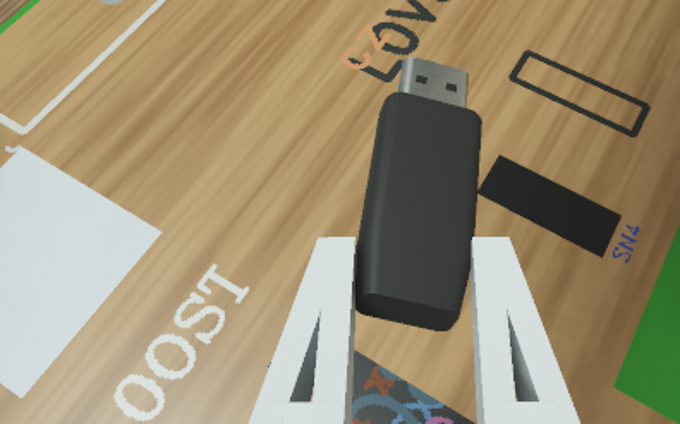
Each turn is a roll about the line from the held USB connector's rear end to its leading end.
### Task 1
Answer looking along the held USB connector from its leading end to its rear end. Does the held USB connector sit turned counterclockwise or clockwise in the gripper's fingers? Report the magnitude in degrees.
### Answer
15.5° counterclockwise

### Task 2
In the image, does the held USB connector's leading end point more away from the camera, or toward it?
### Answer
Away

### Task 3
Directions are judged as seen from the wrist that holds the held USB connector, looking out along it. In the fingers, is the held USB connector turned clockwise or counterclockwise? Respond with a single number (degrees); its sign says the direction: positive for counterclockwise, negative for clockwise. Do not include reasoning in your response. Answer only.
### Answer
-15.5

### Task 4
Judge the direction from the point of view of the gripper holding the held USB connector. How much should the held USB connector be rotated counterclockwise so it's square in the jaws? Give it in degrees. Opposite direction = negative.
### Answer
15.5
